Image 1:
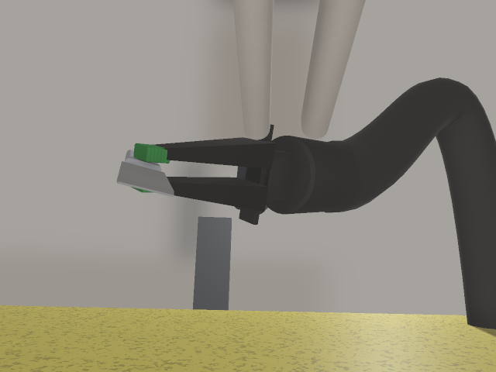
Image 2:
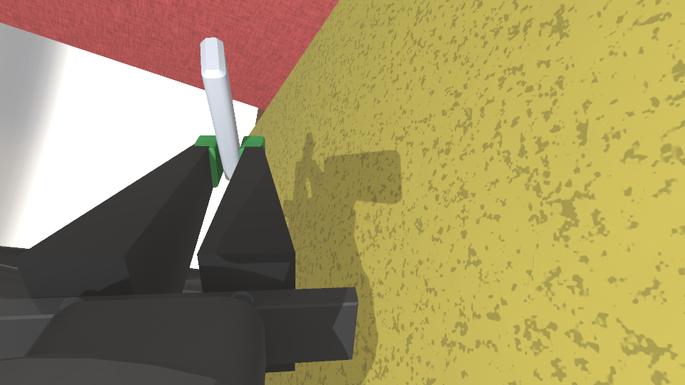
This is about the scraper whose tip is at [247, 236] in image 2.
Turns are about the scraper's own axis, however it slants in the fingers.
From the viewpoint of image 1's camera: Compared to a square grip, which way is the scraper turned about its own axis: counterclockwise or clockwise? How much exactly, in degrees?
clockwise, 8.9°
